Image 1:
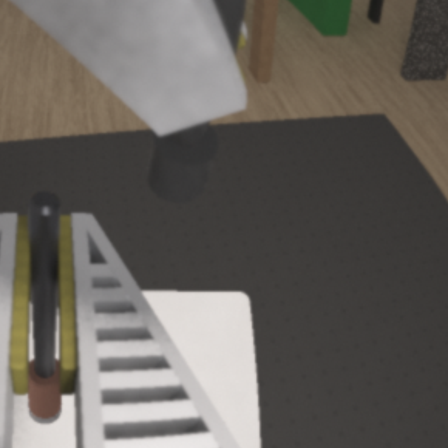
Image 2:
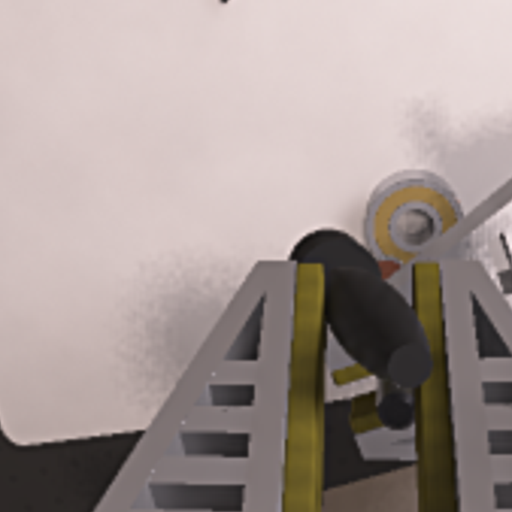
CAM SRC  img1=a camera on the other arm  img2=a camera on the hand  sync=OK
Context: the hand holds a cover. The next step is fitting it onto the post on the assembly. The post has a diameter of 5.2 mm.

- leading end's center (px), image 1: (176, 179)
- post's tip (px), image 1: (43, 199)
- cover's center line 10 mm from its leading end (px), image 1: (187, 136)
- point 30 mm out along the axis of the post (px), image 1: (43, 17)
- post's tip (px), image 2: (398, 413)
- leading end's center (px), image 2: (326, 268)
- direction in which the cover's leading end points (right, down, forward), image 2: [-0.19, -0.08, 0.98]
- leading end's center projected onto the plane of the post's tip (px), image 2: (327, 264)
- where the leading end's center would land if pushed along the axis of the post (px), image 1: (173, 191)

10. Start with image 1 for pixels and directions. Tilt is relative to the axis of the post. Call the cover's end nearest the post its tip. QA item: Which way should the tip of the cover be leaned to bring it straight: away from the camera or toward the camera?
The tip should be leaned 11° toward the camera.

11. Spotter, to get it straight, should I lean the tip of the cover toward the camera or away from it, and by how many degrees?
Toward the camera, 11°

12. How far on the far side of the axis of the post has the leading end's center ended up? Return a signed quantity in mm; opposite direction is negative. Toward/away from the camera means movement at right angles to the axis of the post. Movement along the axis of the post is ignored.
5

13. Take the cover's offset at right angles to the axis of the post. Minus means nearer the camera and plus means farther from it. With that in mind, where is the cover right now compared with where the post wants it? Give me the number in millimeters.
+5 mm
